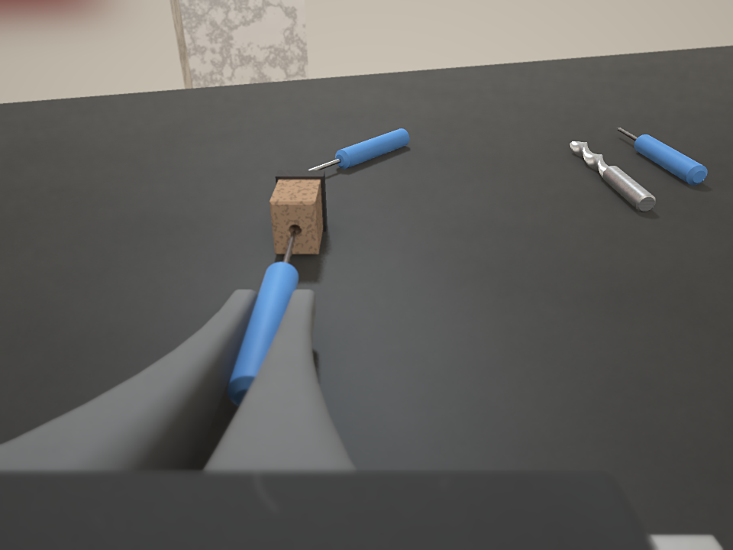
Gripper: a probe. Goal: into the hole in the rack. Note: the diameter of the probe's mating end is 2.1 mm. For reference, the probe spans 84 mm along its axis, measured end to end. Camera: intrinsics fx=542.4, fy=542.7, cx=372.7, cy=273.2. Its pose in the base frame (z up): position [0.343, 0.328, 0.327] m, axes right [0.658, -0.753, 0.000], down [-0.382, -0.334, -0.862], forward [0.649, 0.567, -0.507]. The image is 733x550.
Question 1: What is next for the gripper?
It's lined up and straight, so slide it straight in.
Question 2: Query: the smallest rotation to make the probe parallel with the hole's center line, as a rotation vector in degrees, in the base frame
[0, 0, 0]
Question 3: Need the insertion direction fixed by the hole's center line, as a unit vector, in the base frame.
[0.75, 0.66, 0.00]
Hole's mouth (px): (294, 230)
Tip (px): (294, 230)
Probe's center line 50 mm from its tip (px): (272, 311)
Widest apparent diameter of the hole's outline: 12 px
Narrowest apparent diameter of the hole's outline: 11 px
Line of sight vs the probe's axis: 27 degrees
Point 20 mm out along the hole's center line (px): (287, 257)
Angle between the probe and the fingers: 10 degrees
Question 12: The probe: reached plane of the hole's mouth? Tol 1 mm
Yes
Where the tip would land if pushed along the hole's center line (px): (294, 230)
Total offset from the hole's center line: 0.1 mm
